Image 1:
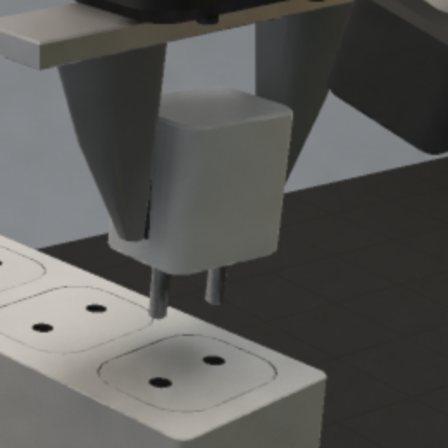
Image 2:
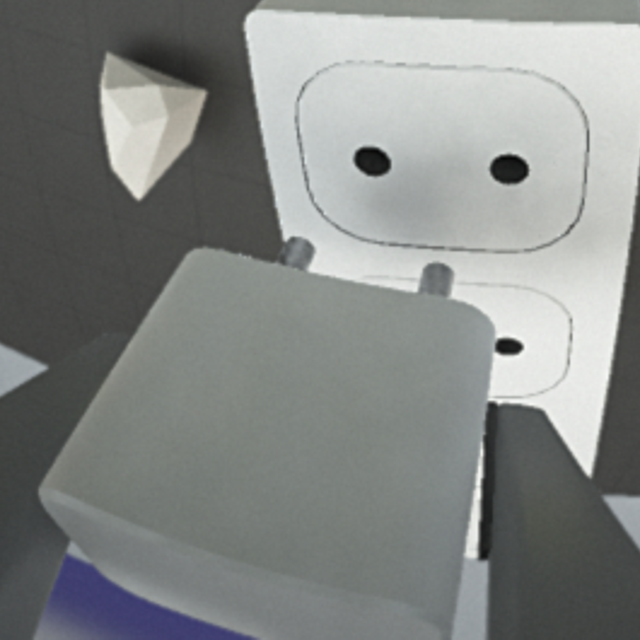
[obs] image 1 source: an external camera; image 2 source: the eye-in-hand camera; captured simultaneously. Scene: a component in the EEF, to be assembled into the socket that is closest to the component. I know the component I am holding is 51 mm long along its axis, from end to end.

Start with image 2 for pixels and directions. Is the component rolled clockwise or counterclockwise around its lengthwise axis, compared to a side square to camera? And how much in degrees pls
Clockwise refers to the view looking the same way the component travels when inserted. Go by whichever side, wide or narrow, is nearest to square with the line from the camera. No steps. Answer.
counterclockwise, 15°

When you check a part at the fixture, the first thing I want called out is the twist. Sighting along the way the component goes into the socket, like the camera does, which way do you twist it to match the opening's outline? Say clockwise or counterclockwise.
counterclockwise

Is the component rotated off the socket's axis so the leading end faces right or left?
right

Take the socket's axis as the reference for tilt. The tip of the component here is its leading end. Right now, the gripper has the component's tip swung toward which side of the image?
Right

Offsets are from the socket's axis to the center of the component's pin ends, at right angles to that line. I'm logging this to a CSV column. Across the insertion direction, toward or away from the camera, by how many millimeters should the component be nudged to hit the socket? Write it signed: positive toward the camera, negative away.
10.8
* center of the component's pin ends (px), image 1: (186, 309)
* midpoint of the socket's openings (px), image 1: (187, 371)
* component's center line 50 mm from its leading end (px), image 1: (207, 108)
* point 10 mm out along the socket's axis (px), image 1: (190, 332)
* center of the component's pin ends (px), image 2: (369, 259)
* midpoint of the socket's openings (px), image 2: (439, 166)
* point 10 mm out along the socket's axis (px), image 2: (429, 212)
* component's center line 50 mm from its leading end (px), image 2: (244, 602)
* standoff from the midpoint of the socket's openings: 10.5 mm
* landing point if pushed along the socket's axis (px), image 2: (384, 210)
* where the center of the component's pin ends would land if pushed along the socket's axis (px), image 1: (183, 349)
